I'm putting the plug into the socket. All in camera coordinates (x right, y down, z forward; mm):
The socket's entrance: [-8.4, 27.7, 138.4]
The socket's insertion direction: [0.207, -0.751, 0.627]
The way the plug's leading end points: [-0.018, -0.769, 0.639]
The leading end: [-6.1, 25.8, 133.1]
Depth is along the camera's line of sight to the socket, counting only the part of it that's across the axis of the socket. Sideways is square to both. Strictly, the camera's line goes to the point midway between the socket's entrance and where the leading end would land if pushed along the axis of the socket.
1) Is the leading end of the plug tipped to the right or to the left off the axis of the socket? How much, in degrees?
13° left
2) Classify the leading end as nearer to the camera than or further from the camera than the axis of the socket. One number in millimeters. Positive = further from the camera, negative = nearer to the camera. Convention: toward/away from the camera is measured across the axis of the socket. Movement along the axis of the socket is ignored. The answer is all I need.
-5.7
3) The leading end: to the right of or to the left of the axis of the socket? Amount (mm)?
1.7 mm right
